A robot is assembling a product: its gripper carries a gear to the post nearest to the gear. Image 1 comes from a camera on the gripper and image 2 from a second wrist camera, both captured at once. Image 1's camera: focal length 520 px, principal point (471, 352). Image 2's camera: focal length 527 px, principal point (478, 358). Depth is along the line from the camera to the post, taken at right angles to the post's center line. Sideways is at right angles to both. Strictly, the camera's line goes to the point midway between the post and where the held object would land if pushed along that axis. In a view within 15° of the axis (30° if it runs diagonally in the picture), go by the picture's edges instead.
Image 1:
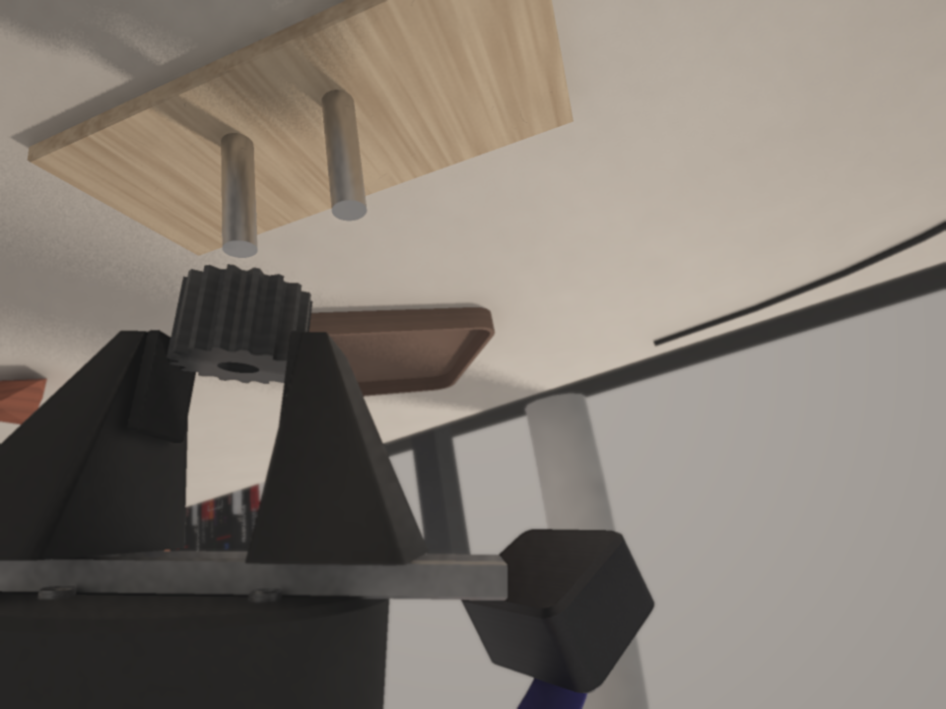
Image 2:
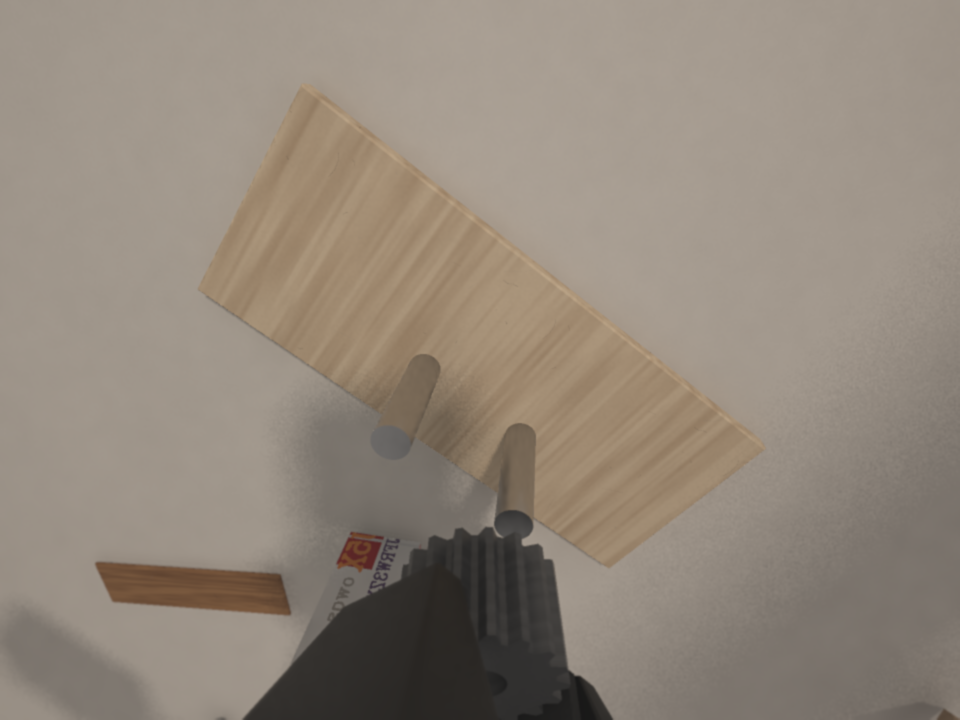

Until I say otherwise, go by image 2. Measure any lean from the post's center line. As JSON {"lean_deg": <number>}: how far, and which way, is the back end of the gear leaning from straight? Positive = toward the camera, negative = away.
{"lean_deg": -7}
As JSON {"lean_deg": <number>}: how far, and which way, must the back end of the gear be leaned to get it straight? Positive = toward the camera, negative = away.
{"lean_deg": 7}
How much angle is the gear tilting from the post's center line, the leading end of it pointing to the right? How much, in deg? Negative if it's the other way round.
-7
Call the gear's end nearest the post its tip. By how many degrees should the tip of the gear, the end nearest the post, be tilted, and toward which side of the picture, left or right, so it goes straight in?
7° to the right
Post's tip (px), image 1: (240, 249)
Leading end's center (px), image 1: (250, 292)
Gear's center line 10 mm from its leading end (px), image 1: (243, 334)
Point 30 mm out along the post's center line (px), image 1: (243, 366)
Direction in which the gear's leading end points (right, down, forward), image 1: [0.01, -0.95, 0.31]
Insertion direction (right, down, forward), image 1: [-0.17, -0.93, 0.32]
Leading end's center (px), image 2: (478, 577)
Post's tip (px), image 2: (513, 525)
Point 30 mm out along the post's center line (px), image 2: (502, 669)
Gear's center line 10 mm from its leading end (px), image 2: (478, 633)
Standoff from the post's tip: 14 mm
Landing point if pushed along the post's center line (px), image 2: (486, 520)
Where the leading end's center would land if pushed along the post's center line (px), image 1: (248, 238)
